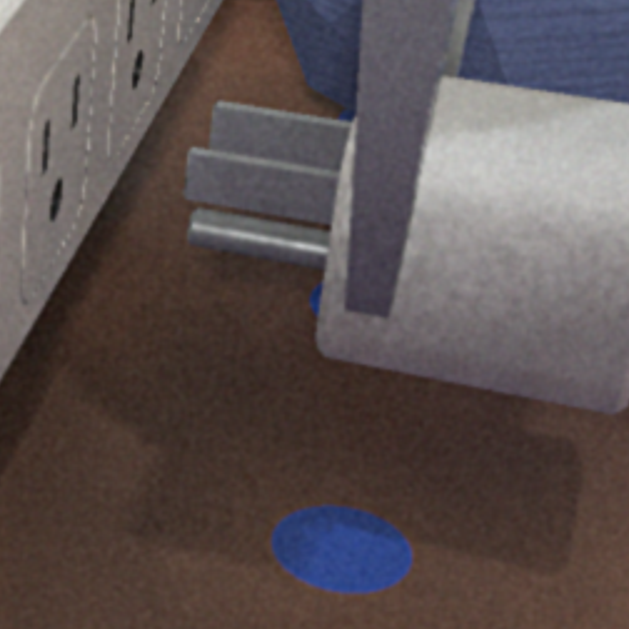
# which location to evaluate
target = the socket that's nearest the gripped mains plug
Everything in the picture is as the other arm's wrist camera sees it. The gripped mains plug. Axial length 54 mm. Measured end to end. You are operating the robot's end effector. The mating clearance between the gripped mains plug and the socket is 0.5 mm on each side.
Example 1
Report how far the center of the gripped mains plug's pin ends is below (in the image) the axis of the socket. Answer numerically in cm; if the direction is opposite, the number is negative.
0.02
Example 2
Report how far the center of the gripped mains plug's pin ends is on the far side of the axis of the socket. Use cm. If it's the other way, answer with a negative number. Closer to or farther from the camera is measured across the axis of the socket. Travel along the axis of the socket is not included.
-0.02
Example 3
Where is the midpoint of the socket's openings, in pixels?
x=58, y=159
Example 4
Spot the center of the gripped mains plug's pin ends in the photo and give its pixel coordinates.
x=195, y=185
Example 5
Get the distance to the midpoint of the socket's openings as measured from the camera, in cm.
26.8 cm
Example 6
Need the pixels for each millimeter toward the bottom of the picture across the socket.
8.0
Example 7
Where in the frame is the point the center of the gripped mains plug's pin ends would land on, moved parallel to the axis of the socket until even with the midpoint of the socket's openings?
x=58, y=161
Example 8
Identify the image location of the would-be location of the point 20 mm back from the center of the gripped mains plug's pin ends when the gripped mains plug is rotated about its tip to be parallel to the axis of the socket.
x=358, y=214
